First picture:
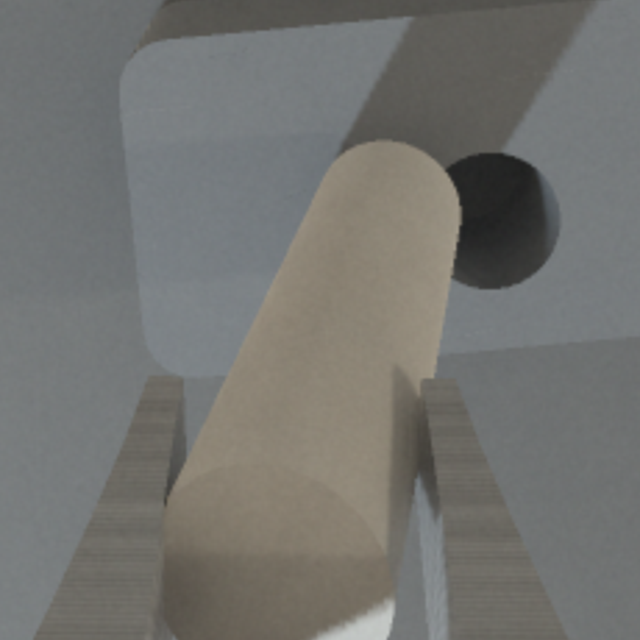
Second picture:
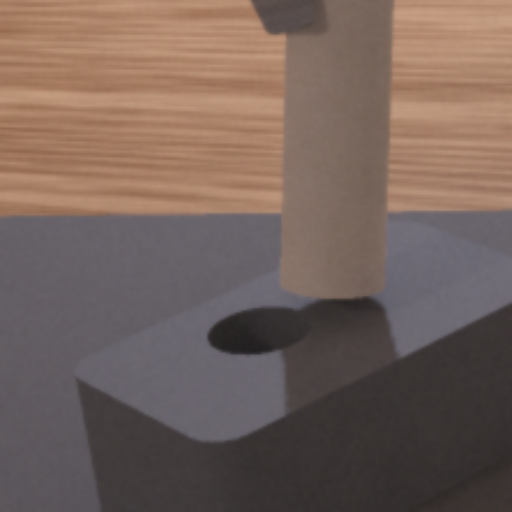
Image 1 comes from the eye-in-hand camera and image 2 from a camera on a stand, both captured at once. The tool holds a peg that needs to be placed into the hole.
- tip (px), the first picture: (388, 210)
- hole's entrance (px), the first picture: (490, 221)
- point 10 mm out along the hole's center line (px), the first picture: (501, 243)
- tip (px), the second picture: (332, 284)
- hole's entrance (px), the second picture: (259, 330)
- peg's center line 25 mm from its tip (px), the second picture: (335, 180)
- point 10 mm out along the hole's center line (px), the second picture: (253, 291)
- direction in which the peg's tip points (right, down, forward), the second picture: [-0.01, 0.97, 0.23]
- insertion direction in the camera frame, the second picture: [0.15, 0.91, 0.38]
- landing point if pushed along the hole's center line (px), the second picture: (335, 309)
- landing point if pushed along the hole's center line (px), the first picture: (385, 196)
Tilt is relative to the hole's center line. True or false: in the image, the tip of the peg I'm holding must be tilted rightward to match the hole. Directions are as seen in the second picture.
True
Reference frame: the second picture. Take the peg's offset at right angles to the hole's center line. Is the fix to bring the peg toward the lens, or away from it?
Toward the lens, 5 mm.
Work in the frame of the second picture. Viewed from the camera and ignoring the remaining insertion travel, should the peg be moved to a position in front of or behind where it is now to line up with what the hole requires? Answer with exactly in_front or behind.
in_front
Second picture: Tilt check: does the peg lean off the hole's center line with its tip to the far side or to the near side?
near side
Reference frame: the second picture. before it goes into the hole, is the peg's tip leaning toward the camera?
yes
